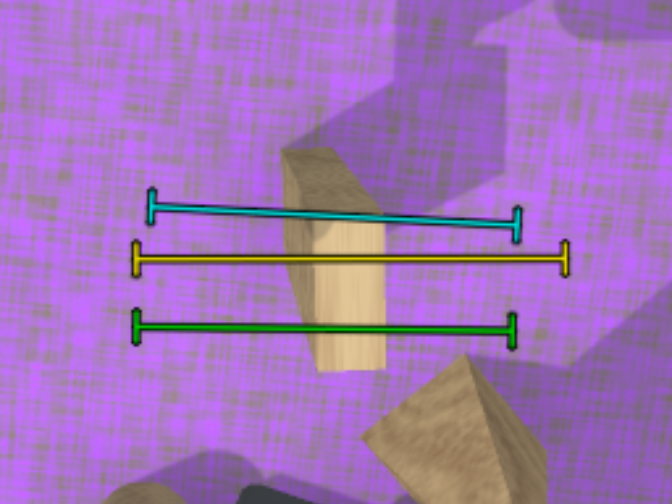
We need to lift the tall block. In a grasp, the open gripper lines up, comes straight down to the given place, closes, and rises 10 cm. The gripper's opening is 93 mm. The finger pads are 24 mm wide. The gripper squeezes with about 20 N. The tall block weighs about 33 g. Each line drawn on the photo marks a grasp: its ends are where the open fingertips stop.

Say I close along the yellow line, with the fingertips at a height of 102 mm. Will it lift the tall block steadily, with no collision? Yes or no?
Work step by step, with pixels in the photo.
Open fingertips: (136, 259) and (565, 258)
Way in: clear.
Between the pads: nothing. They close 2 mm short of it.
Answer: No
